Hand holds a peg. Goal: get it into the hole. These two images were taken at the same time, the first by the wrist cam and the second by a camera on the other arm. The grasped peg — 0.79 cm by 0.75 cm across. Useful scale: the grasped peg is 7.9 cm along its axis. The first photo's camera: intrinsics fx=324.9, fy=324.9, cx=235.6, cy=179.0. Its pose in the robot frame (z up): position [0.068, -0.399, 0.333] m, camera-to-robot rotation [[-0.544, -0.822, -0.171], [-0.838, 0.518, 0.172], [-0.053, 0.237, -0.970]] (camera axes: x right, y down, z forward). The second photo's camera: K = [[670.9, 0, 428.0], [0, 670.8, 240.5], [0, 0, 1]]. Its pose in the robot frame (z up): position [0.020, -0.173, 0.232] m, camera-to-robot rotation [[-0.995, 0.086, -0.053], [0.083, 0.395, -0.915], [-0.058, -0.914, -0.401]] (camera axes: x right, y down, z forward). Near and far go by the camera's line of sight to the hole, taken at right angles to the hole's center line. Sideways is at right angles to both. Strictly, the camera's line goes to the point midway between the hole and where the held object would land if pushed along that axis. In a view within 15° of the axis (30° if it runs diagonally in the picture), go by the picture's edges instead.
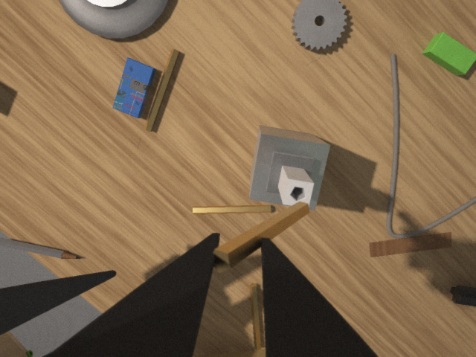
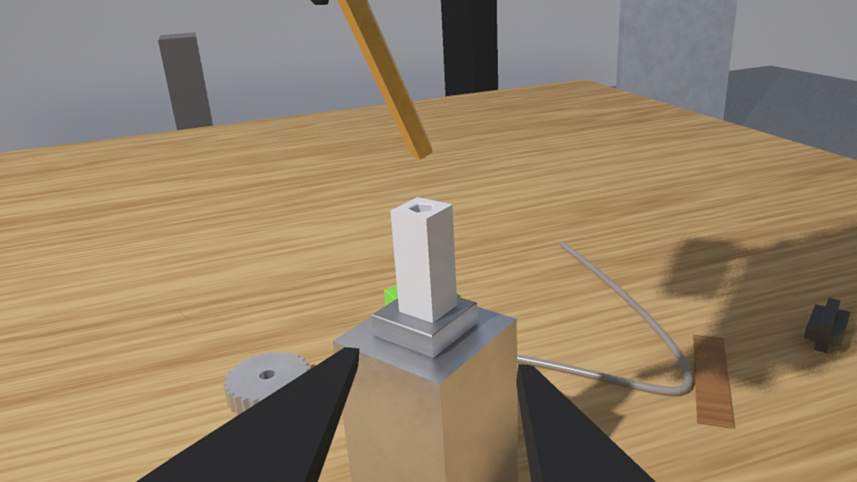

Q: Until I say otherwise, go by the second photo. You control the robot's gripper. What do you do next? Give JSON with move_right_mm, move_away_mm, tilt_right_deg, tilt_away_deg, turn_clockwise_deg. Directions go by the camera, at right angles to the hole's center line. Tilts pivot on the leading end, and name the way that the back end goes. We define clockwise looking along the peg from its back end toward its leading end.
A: {"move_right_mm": -1.6, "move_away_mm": 1.3, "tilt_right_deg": 17, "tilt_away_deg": 22, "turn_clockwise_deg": 4}
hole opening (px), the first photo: [298, 193]
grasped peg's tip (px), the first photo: [302, 208]
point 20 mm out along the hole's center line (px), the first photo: [303, 204]
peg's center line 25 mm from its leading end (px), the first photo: [284, 219]
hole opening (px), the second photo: [421, 207]
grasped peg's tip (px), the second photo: [422, 151]
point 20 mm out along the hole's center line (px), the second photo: [417, 152]
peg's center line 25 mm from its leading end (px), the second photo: [395, 92]
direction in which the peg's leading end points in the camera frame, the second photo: [0.33, 0.65, 0.69]
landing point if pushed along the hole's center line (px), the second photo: [426, 208]
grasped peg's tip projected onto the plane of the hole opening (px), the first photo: [297, 197]
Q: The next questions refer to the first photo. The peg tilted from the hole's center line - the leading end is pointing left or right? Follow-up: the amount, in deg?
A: 22° right
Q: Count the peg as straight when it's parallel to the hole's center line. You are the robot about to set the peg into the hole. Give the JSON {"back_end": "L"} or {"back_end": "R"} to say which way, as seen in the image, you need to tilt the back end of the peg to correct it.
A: {"back_end": "R"}
